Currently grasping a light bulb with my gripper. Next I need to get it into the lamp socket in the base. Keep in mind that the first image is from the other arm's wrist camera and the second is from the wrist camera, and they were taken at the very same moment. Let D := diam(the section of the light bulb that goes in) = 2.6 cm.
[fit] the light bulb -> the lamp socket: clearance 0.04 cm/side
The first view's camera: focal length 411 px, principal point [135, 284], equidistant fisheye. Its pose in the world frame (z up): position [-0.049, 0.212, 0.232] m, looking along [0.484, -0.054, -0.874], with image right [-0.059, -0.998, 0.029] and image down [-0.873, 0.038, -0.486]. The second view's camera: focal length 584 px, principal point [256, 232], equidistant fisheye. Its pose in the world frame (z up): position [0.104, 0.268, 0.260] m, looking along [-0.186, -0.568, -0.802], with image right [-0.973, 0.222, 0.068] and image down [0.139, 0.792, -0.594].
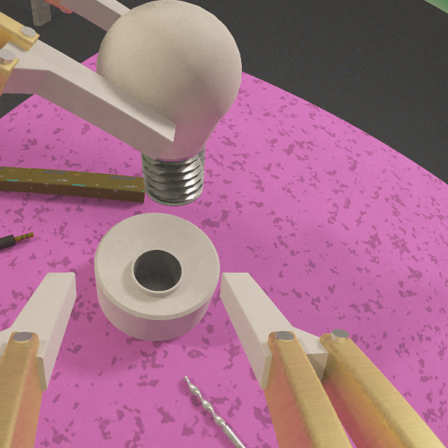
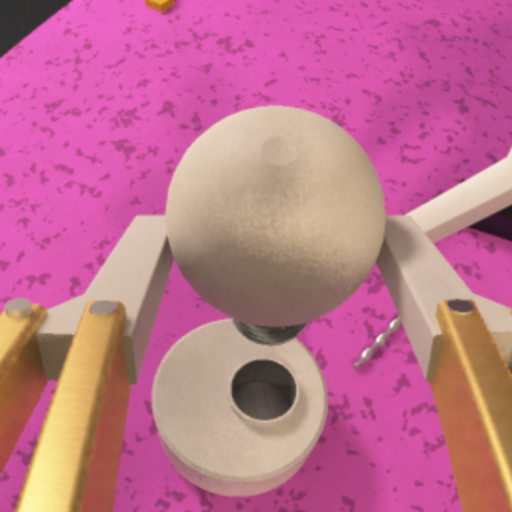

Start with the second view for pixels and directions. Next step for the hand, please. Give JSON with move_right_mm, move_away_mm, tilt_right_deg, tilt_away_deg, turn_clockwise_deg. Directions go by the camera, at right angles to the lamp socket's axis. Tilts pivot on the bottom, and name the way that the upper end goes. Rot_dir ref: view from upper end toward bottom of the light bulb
{"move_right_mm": 3.6, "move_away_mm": -1.3, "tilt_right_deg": 2, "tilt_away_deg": 8, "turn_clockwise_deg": 0}
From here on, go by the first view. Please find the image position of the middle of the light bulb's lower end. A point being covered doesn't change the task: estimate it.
[173, 187]
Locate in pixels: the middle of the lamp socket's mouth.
[157, 269]
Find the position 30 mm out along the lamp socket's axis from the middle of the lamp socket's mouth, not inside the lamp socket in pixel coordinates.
[162, 238]
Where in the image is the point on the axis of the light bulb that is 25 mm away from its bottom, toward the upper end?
[172, 140]
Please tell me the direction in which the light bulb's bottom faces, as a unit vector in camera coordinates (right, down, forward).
[0.09, 0.56, 0.82]
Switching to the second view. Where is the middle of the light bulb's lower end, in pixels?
[270, 308]
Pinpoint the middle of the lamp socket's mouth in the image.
[264, 389]
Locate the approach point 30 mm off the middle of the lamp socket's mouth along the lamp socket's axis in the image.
[270, 359]
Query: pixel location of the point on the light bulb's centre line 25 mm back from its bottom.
[272, 274]
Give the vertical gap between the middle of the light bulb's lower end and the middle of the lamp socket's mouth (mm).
64
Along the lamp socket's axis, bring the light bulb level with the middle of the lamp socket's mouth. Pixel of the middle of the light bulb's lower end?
[256, 384]
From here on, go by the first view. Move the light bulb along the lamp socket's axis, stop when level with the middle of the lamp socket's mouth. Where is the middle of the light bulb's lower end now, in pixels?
[161, 265]
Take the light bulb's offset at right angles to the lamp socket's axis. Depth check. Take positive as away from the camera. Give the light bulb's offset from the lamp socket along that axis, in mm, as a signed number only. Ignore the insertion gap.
+3
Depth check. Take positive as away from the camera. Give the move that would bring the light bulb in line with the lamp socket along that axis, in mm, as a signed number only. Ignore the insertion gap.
-3
